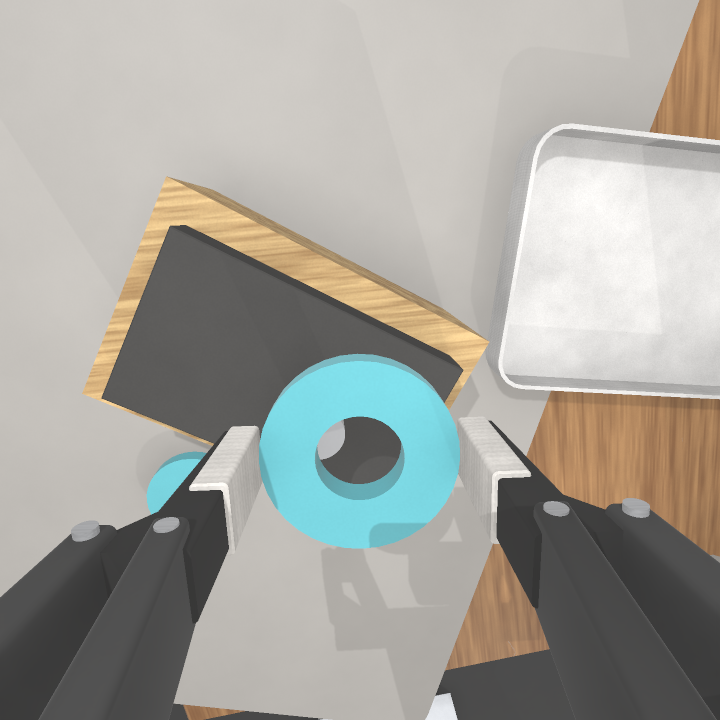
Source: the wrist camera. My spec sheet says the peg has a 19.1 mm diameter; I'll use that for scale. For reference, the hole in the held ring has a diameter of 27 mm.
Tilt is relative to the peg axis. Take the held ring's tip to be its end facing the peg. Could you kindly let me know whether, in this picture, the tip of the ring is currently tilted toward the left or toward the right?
The tip is tilted toward the right.

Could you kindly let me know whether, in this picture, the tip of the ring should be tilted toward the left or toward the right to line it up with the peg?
The tip should be tilted toward the left.

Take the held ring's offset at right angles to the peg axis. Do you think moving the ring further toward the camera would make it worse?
Yes

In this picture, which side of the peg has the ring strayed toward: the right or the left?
It has strayed toward the right.

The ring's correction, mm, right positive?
-13 mm

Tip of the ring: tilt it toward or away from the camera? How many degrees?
Toward, 4°

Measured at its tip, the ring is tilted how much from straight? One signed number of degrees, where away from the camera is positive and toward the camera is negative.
+4°
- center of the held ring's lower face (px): (359, 445)
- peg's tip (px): (317, 435)
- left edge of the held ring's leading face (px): (265, 452)
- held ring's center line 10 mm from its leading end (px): (359, 458)
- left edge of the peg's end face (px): (289, 437)
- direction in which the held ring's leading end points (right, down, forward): [-0.02, -0.22, 0.98]
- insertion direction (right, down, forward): [-0.08, -0.28, 0.96]
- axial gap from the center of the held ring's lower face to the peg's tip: 12 mm
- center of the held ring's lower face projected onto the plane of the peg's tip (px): (356, 429)
